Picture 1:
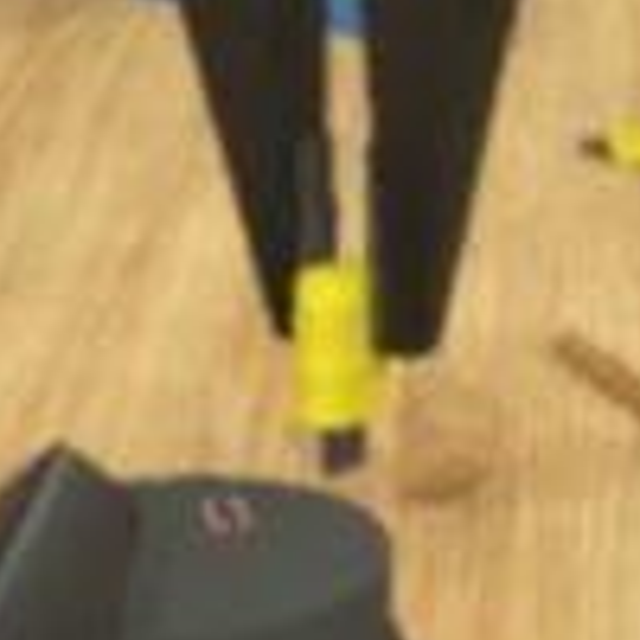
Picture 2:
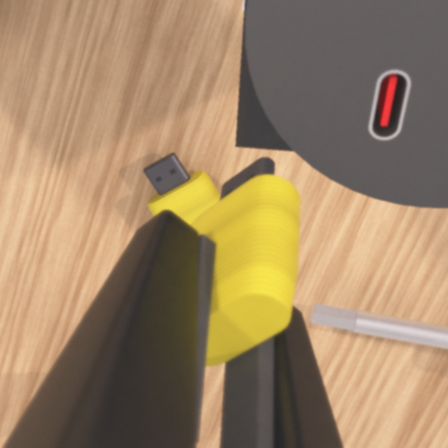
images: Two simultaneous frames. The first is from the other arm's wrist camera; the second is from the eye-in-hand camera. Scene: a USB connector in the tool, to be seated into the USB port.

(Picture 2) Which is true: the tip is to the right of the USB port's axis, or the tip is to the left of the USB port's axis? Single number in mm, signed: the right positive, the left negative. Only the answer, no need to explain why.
-17.1
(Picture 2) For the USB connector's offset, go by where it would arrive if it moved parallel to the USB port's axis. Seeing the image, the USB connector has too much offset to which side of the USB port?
The left
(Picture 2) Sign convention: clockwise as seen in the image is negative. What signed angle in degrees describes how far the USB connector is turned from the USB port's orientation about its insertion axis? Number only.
-42.7
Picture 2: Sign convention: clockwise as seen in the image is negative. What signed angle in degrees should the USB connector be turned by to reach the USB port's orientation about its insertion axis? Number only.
42.7
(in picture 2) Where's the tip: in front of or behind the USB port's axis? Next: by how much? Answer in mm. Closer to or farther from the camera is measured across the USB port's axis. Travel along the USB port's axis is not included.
9.3 mm behind
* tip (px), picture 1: (344, 469)
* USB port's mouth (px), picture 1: (226, 513)
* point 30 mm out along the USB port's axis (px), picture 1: (216, 256)
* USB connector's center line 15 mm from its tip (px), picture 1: (344, 350)
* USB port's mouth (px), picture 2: (389, 105)
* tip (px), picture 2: (248, 175)
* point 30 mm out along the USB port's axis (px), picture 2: (420, 294)
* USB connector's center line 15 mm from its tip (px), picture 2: (238, 261)
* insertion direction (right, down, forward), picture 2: [0.03, -0.61, 0.79]
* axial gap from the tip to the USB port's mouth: 0.3 mm
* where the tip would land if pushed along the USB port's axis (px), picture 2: (248, 174)
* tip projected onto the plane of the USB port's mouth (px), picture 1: (344, 471)
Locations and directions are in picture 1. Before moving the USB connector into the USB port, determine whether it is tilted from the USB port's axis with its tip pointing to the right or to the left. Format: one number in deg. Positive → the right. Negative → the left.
-1.1
